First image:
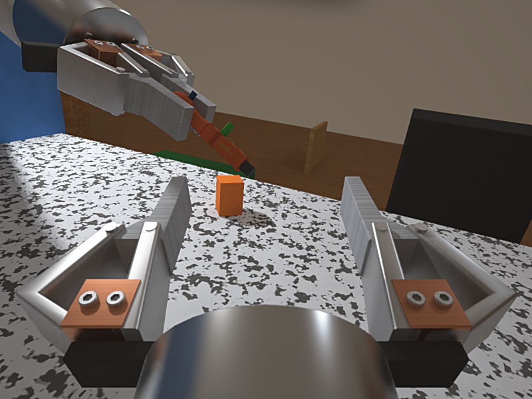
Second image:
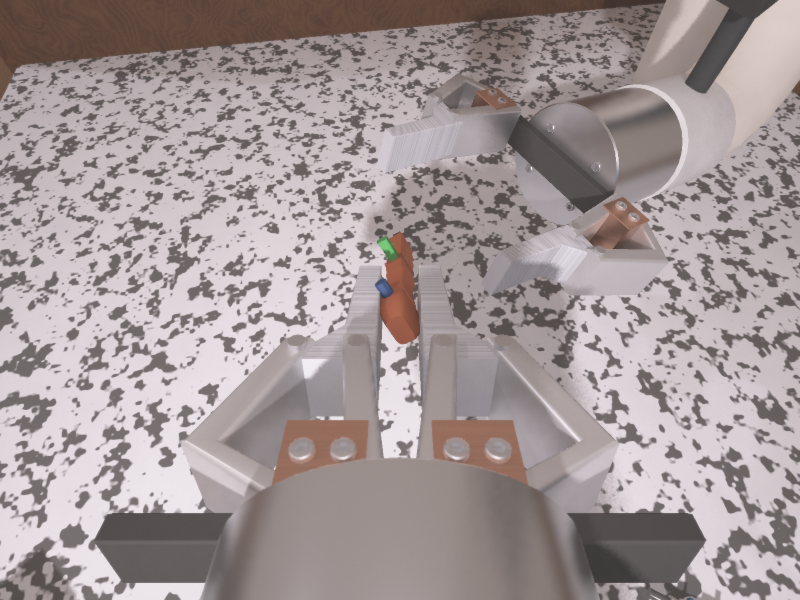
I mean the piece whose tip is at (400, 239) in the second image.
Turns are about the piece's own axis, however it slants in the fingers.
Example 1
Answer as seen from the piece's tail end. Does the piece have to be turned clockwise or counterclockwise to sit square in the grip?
clockwise
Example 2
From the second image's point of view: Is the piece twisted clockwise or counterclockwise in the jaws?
counterclockwise
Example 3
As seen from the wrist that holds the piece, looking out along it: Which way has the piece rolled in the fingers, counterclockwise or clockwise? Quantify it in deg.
counterclockwise, 29.9°
